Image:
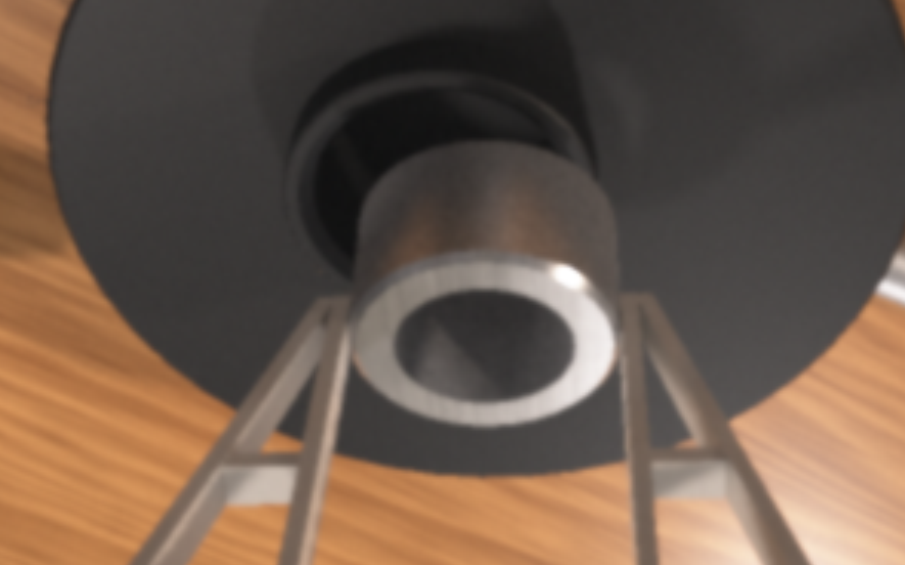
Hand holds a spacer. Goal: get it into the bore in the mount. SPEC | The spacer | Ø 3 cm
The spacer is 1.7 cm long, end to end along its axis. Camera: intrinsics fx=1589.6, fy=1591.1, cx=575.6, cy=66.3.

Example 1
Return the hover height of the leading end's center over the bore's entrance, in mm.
8.5 mm

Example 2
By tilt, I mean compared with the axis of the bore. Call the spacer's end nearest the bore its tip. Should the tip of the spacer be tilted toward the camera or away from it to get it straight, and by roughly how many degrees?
Away from the camera, 8°

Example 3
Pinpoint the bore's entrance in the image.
(440, 203)

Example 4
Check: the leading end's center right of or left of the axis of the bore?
Right

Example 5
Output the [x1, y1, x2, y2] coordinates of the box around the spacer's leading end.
[360, 141, 614, 313]

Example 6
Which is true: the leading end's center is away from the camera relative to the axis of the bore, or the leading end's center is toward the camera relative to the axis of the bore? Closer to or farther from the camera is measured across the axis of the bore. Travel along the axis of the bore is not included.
Toward

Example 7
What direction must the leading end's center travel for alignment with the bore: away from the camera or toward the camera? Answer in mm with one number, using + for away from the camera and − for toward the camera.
+3.0

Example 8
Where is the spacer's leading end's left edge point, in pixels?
(360, 225)

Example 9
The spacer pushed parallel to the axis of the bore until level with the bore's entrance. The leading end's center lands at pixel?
(490, 187)

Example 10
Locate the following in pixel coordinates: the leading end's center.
(488, 231)
